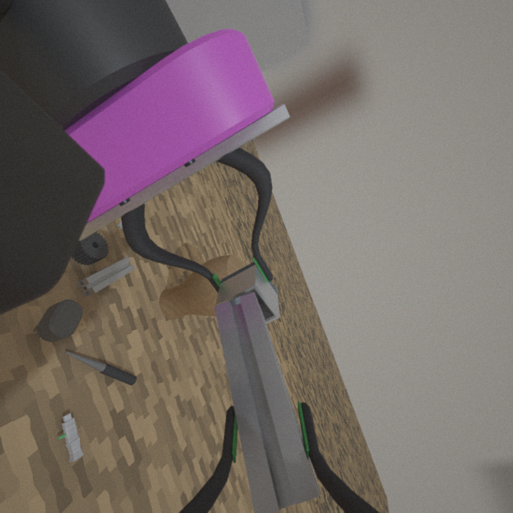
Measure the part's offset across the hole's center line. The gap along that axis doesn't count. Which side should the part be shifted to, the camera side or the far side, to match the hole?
The far side, 6.4 mm.

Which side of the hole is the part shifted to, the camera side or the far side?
The camera side, 6.4 mm.

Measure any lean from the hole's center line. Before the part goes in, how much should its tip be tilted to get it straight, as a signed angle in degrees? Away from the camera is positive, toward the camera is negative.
+19°

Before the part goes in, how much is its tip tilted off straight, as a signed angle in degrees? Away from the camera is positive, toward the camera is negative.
-19°

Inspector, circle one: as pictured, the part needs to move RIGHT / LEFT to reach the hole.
Right

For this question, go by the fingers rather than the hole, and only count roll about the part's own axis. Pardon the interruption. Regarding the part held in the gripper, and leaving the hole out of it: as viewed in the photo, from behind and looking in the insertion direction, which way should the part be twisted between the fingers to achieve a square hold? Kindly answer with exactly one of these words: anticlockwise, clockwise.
clockwise

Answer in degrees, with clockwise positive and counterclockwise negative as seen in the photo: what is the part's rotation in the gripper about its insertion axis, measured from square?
-9°

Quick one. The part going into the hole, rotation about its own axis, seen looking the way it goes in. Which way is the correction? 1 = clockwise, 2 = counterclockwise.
2

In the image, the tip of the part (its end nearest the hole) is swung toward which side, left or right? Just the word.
left

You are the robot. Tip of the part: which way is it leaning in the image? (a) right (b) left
b

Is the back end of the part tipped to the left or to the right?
right
